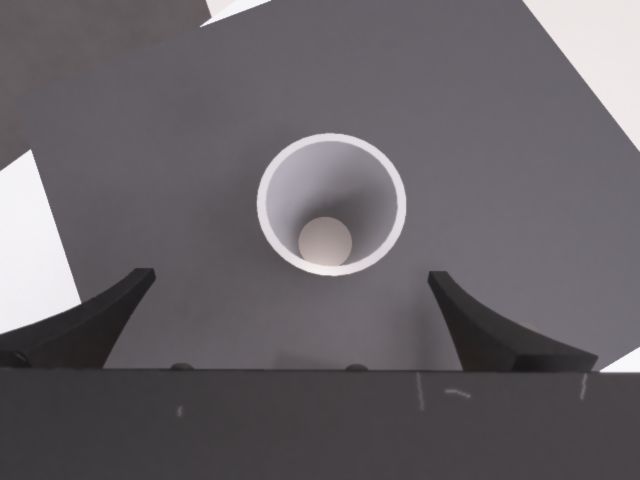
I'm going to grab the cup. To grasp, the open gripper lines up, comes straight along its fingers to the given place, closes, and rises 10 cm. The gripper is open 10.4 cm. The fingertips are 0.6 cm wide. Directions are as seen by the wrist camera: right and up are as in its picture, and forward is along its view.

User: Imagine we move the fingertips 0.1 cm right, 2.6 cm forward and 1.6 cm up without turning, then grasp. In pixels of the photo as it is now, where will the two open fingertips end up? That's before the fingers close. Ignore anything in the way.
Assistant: (187, 232) and (411, 235)

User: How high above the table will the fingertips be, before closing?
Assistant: 6.9 cm

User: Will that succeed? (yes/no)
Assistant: yes
